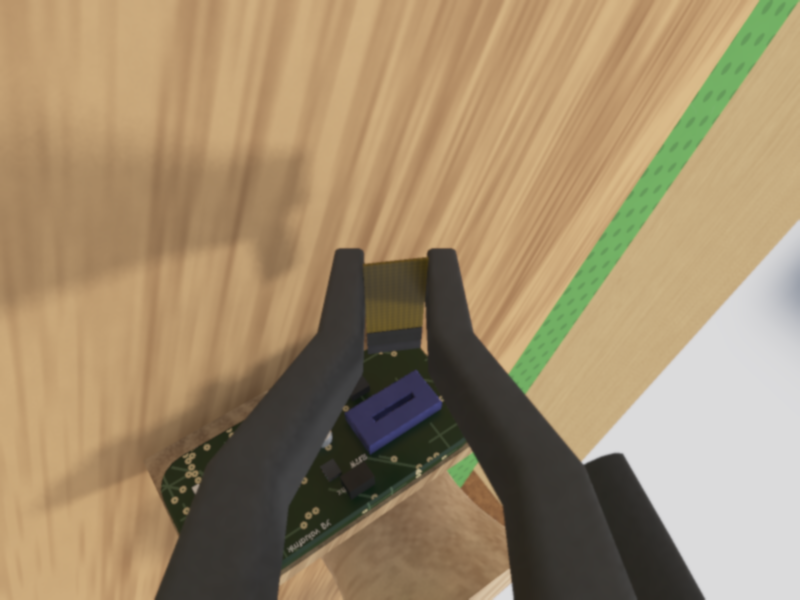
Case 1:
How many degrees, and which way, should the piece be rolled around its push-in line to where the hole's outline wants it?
26° counterclockwise.
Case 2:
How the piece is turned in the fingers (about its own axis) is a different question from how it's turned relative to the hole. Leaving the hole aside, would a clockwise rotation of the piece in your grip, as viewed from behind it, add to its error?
No
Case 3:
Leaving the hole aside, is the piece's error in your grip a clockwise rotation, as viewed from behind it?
No
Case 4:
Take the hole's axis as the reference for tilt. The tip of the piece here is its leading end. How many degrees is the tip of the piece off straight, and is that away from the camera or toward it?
2°, away from the camera
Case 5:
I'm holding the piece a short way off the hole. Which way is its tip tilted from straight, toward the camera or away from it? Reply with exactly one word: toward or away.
away
